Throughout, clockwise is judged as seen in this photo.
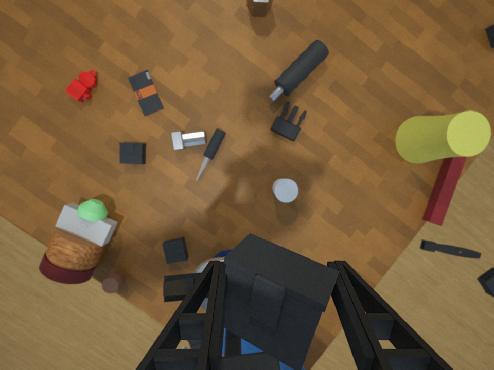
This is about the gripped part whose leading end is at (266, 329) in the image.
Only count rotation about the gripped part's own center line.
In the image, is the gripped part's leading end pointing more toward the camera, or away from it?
away
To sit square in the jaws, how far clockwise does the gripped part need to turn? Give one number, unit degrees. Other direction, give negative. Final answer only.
-28
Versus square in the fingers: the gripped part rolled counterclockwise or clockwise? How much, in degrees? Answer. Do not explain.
28° clockwise
